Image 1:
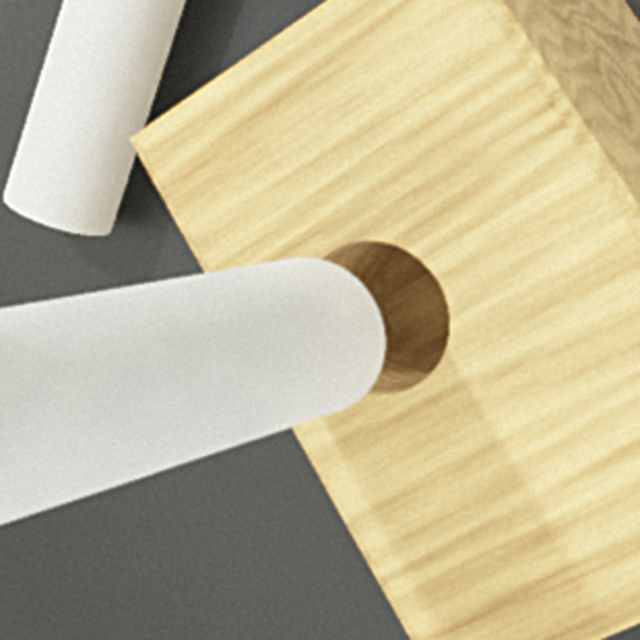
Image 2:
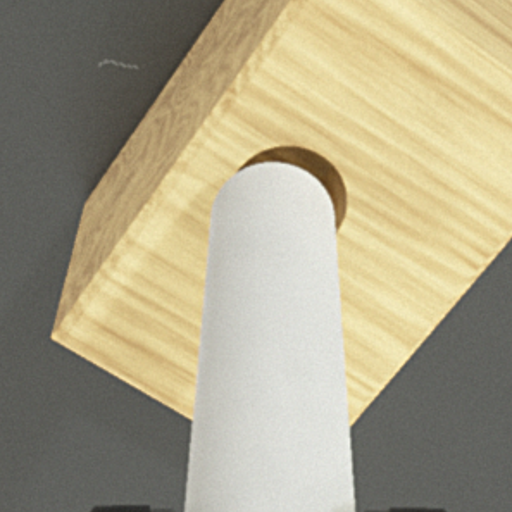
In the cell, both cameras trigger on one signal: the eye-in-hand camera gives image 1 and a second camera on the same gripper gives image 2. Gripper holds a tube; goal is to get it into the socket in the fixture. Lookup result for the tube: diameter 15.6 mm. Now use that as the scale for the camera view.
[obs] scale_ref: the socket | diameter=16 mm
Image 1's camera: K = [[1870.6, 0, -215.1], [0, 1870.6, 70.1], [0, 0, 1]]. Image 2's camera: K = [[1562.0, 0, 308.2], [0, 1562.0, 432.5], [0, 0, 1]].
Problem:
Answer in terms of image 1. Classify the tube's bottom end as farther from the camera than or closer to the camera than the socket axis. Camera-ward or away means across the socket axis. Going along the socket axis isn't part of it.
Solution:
farther
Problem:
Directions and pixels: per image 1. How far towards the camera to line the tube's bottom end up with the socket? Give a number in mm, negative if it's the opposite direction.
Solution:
2.8
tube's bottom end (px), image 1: (309, 335)
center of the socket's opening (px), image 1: (373, 317)
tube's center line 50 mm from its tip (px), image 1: (46, 401)
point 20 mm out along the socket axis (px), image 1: (291, 337)
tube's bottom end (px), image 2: (272, 220)
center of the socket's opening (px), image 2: (287, 202)
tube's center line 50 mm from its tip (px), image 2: (270, 432)
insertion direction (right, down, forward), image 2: [-0.02, -0.54, 0.84]
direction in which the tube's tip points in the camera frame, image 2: [-0.02, -0.54, 0.84]
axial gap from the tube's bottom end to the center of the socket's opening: 10.1 mm
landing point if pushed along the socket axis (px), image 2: (272, 188)
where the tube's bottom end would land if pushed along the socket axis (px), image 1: (349, 325)
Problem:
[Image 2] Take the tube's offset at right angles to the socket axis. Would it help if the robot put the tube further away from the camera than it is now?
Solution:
Yes
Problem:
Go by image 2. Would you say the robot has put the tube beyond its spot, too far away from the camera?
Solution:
No
